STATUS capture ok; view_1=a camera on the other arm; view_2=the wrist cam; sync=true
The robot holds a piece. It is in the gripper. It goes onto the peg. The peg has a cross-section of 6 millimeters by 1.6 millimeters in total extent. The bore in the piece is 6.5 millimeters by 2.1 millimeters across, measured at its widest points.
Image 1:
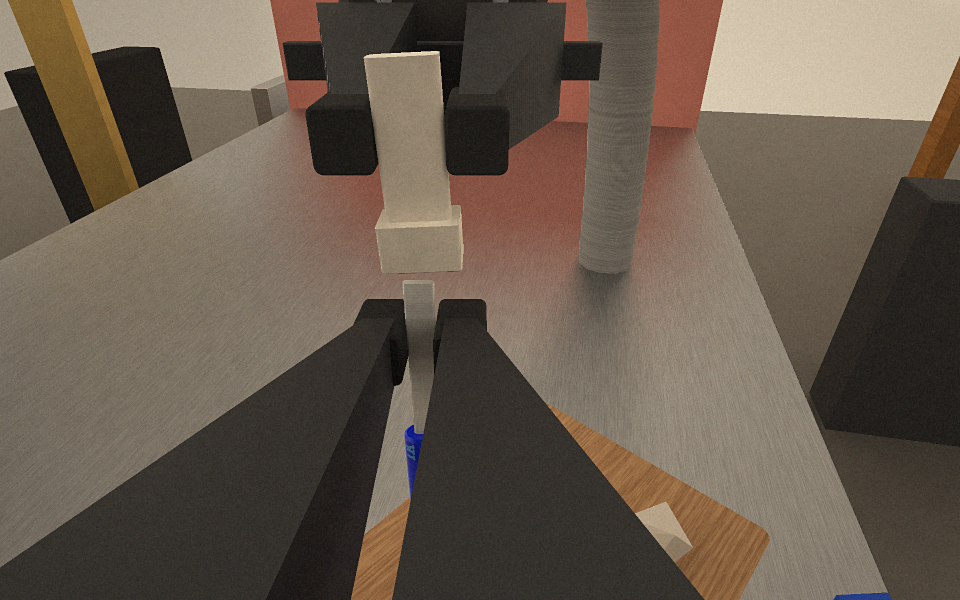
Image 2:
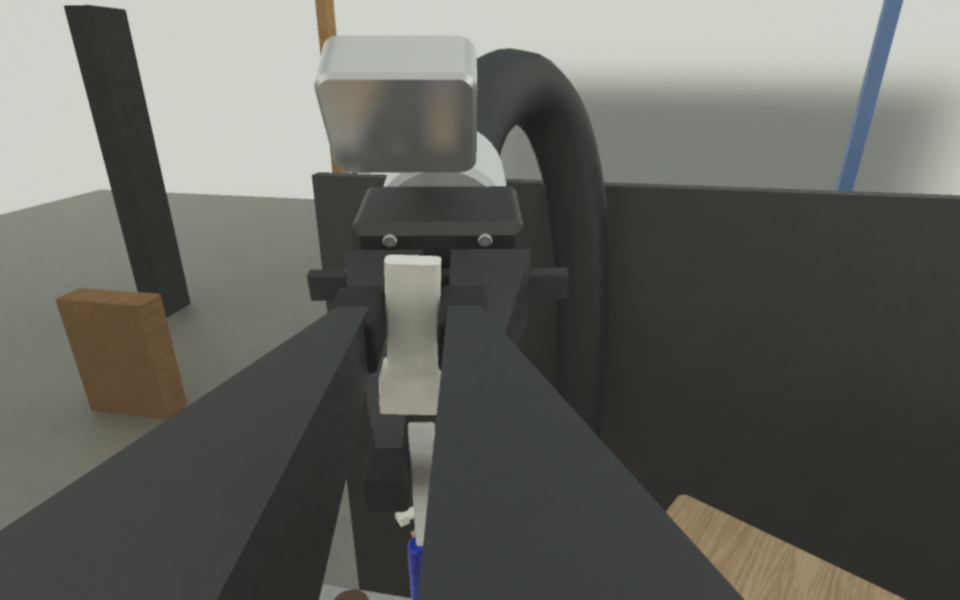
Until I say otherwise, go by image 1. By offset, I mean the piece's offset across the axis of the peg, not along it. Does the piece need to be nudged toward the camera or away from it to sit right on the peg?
Away from it

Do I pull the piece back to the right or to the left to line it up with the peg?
left

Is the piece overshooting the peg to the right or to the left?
right

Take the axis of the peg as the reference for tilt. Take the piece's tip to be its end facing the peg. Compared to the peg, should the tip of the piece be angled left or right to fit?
Left.
